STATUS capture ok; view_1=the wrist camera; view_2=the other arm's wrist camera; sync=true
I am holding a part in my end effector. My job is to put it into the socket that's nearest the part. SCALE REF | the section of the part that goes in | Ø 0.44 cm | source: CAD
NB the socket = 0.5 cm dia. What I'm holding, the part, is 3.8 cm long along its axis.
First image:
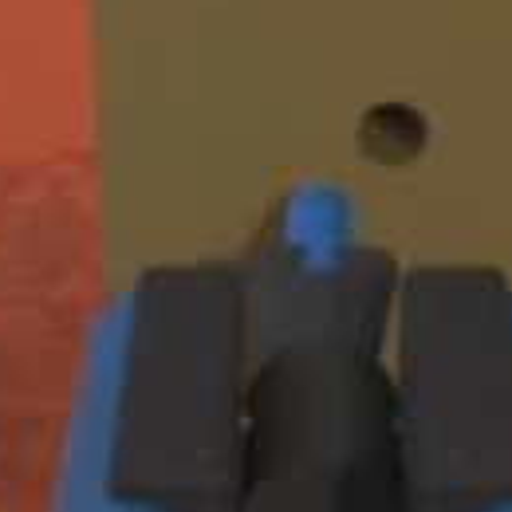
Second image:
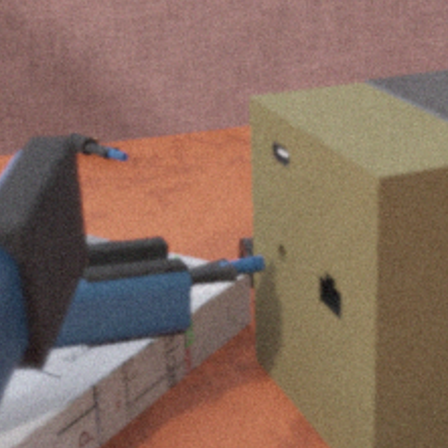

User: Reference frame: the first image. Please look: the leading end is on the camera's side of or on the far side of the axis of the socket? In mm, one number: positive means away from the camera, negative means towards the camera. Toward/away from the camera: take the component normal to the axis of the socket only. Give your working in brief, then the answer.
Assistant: The first image: leading end at (320, 212), socket at (391, 134)
The second image: leading end at (262, 263), socket at (282, 253)
Let g be the gap along the axis, d the offset away from the first image's camera, and s the offset to the right in the first image
s ≈ -5.2 mm
In the first image it looks 4.8 mm out along the axis: 0.42 g + 0.91 d + 0.04 s = 4.8
In the second image it looks 5.8 mm out along the axis: 0.93 g + 0.14 d - 0.34 s = 5.8
Solving: g = 3.8 mm, d = 3.8 mm
Answer: 3.8
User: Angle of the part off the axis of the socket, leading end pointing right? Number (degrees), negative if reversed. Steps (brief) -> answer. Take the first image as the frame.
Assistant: Leading end at (320, 212)
30 mm back along its center line: (322, 446)
If it were straight, that would be at (326, 446)
The difference has a component of 3.7 px left
At about 17.37 px/mm, that's 3.7 / 17.37 = 0.2 mm
Its rear end leans asin(0.2 / 30) = 0° that way
Answer: 0
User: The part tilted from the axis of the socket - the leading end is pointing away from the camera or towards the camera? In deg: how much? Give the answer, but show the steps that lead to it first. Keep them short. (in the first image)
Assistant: Leading end at (320, 212)
30 mm back along its center line: (322, 446)
If it were straight, that would be at (326, 446)
The difference has a component of 0.4 px towards the camera
At about 14.66 px/mm, that's 0.4 / 14.66 = 0.0 mm
Its rear end leans asin(0.0 / 30) = 0° that way
Answer: 0°
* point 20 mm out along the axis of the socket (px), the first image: (404, 270)
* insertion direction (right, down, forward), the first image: [0.00, -0.50, 0.86]
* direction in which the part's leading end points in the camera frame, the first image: [0.01, -0.50, 0.86]
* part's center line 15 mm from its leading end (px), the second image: (209, 273)
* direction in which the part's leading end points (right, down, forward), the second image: [0.90, -0.15, 0.41]
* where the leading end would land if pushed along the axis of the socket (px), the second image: (275, 260)
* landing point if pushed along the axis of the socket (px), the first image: (320, 188)
